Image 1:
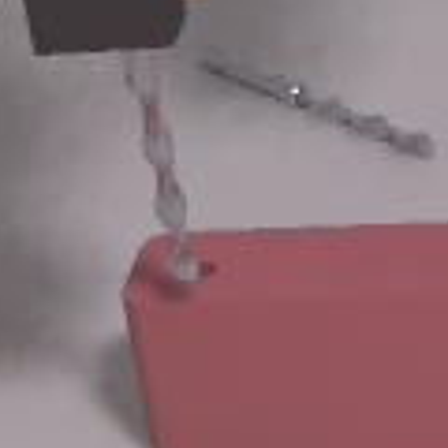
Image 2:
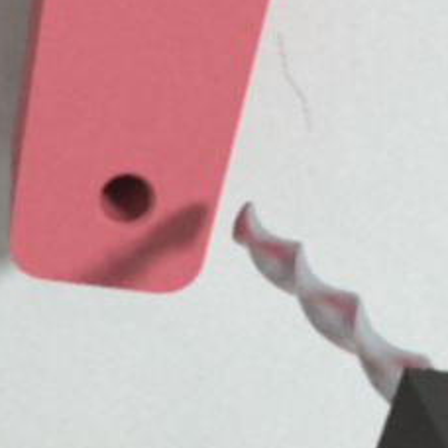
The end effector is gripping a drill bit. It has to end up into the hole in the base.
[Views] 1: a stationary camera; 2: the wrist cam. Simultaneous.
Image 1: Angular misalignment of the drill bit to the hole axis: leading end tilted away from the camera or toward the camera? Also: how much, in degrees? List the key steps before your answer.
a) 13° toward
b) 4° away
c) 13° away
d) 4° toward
If it were straight, the drill bit would be seen about 61° from end-on
It's seen about 48° from end-on
Its rear end leans 61 - 48 = 13° toward the camera, so its leading end points away from the camera
So: c
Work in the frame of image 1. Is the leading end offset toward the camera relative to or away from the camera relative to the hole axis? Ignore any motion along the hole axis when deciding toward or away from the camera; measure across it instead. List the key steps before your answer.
Image 1: leading end at (184, 274), hole at (196, 268)
Image 2: leading end at (243, 222), hole at (125, 200)
Let g be the gap along the axis, d the offset away from image 1's camera, and s the offset to the right in image 1
s ≈ -1.8 mm
In image 1 it looks -0.5 mm out along the axis: 0.88 g + 0.48 d = -0.5
In image 2 it looks 10.6 mm across the axis (right is positive): -1.0 d + 0.06 s = 10.6
Solving: g = 5.3 mm, d = -10.7 mm
So: toward
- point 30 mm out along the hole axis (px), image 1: (161, 77)
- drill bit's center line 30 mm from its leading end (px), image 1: (149, 106)
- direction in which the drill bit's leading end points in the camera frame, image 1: [0.15, 0.73, 0.67]
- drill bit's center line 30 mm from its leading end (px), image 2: (399, 372)
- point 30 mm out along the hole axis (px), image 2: (152, 350)
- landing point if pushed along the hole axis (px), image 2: (235, 201)
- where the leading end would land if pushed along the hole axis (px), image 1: (190, 307)
